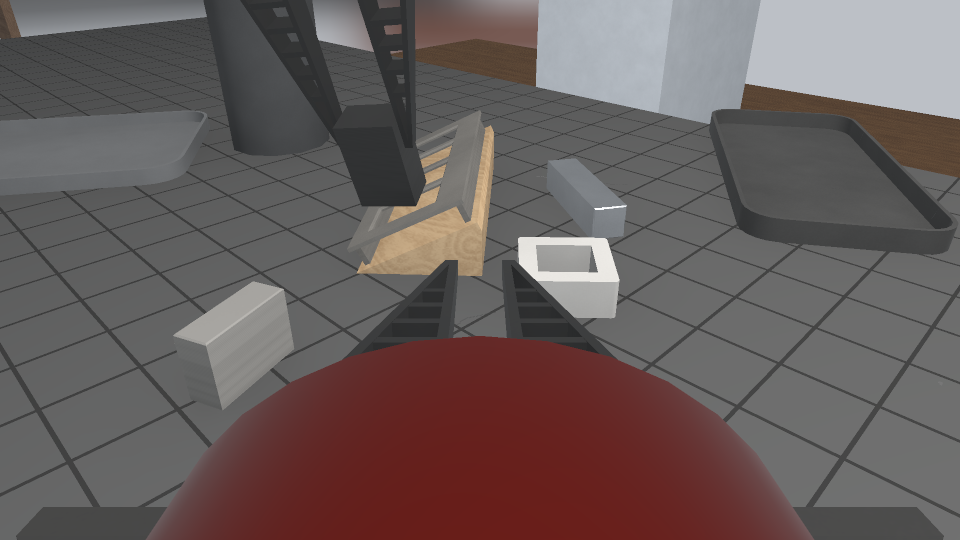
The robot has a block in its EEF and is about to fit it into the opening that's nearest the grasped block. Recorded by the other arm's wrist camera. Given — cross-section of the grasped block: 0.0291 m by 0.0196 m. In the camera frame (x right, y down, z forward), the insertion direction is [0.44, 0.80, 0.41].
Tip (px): (394, 193)
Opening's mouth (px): (405, 205)
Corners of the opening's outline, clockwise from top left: (380, 208), (439, 181), (434, 201), (370, 229)
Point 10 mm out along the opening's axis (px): (396, 188)
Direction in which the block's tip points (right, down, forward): [0.17, 0.71, 0.69]
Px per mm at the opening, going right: 1.9
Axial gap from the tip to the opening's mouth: 9.0 mm
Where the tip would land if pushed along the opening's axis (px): (403, 208)
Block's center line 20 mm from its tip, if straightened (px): (374, 159)
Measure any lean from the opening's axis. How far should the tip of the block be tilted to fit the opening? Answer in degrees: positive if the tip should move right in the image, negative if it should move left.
+10°
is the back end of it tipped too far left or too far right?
right
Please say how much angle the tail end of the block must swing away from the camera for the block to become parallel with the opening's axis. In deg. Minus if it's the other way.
21
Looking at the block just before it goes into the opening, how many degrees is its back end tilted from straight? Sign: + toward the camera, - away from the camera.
+21°
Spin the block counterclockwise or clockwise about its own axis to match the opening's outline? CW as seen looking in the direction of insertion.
Counterclockwise
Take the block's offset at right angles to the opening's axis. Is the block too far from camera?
No
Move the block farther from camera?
Yes
